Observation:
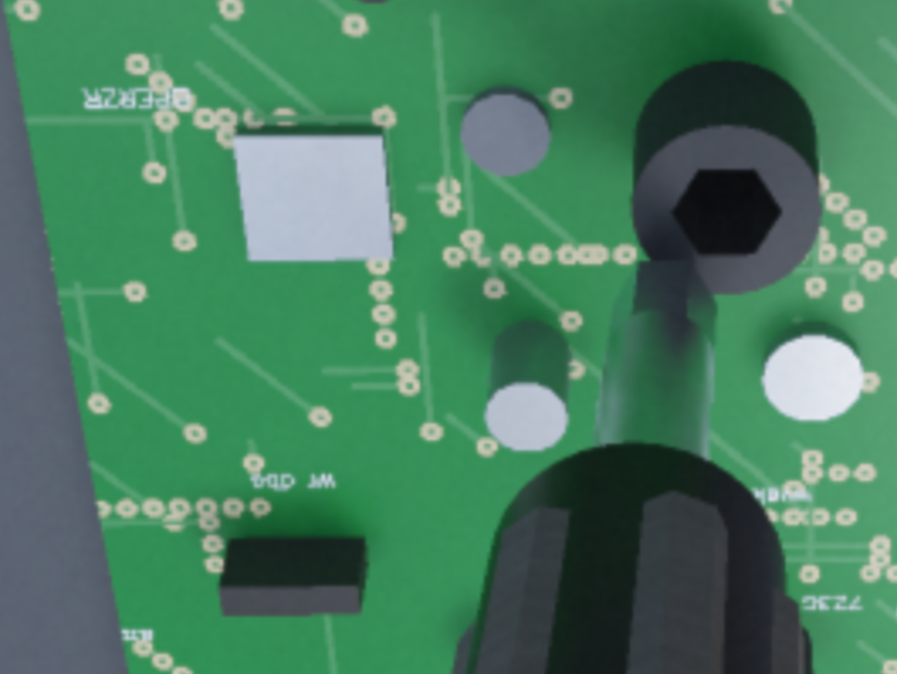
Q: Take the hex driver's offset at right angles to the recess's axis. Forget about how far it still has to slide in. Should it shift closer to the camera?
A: Yes

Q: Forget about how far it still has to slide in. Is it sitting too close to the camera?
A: No

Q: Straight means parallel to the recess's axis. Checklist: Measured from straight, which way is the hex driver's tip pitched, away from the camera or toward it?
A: The tip is pitched 9° away from the camera.

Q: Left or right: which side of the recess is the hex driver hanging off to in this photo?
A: left

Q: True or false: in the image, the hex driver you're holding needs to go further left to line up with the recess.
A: False

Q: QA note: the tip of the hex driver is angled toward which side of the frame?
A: Right

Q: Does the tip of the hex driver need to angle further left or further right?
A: Further left

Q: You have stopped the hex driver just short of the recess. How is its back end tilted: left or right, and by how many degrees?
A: Left, 2°
